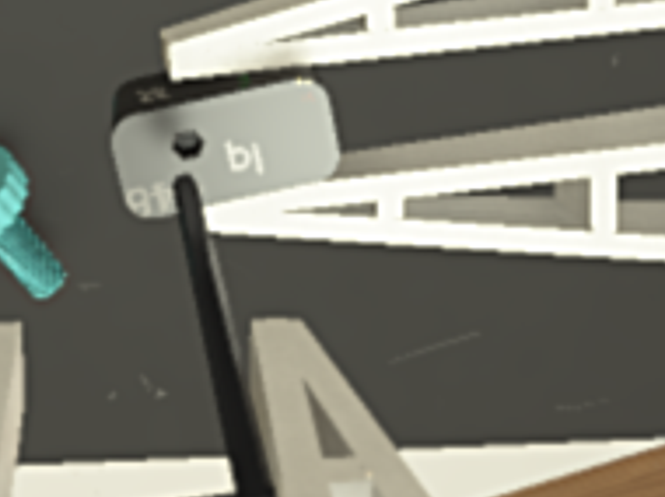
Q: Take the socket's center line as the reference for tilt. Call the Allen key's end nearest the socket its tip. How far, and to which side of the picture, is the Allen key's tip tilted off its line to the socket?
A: 3° to the left
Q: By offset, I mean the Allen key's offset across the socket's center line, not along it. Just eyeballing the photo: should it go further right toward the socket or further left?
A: It should go further right.
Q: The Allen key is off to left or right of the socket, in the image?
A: Left
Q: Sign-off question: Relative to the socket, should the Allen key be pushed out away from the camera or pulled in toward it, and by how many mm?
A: In toward the camera, 1.4 mm
